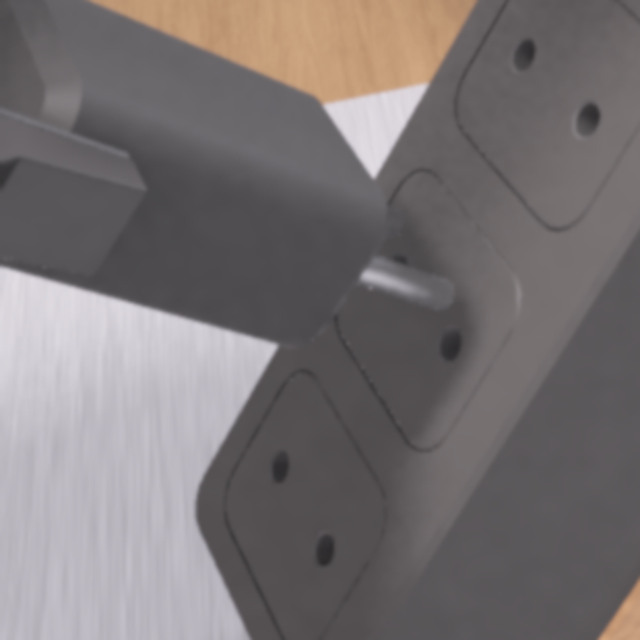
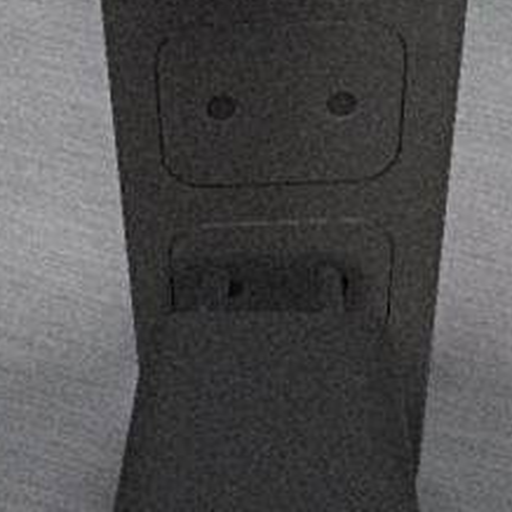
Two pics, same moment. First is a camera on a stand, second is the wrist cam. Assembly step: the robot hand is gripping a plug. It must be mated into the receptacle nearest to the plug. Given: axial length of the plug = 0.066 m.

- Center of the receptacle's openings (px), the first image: (421, 305)
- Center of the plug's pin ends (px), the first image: (421, 259)
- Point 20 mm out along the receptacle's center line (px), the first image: (308, 281)
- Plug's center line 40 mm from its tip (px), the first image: (182, 174)
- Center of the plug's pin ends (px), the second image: (272, 275)
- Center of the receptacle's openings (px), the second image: (282, 289)
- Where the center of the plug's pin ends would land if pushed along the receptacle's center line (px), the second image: (271, 261)
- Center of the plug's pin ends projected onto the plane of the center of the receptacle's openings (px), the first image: (437, 263)
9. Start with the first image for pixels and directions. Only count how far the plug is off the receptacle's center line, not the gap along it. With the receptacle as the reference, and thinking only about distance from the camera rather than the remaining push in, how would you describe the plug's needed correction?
Further from the camera
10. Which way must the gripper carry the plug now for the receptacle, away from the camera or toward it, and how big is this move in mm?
Away from the camera, 1.4 mm.
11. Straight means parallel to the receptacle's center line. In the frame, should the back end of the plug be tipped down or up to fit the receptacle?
down
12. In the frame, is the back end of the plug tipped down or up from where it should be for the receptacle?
up
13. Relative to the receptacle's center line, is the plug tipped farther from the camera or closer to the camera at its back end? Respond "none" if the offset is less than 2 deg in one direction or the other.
none
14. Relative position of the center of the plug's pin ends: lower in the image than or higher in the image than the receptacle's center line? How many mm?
Higher, 6.6 mm
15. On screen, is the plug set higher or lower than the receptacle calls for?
higher
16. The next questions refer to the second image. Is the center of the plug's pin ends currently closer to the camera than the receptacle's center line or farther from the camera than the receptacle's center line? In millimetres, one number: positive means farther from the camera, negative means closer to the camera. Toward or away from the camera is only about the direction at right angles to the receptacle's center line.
-6.6
